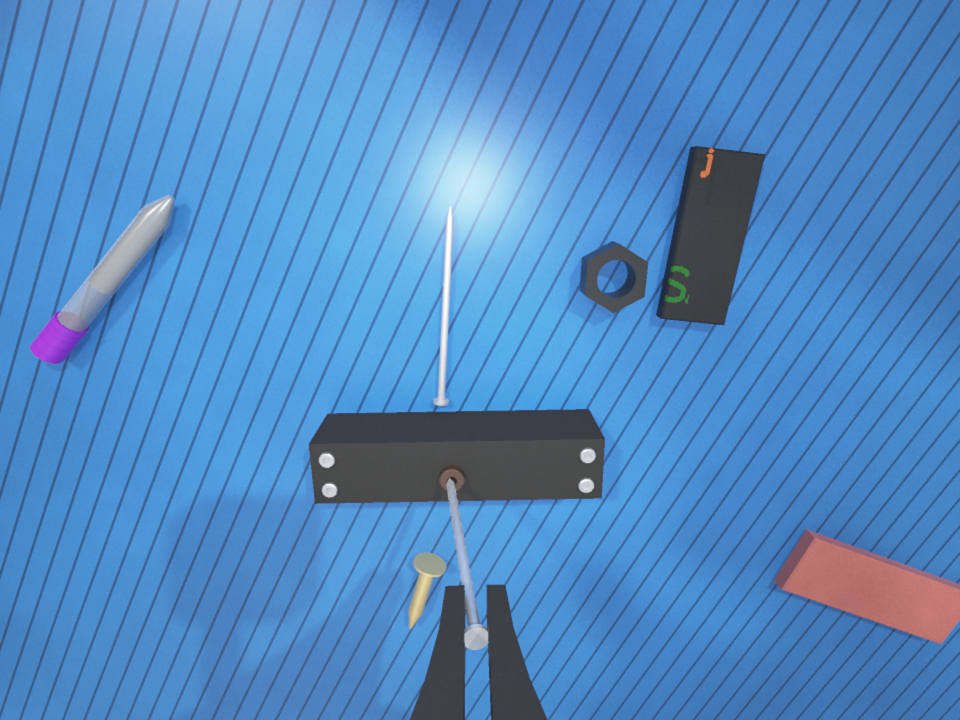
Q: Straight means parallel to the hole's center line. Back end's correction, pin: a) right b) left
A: b
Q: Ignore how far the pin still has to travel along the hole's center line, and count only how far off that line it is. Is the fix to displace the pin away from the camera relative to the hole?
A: Yes
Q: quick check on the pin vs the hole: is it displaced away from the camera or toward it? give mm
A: toward the camera, 2 mm
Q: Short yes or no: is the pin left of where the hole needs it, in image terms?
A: Yes
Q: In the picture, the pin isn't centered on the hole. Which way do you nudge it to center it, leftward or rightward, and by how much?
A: Rightward, 1 mm
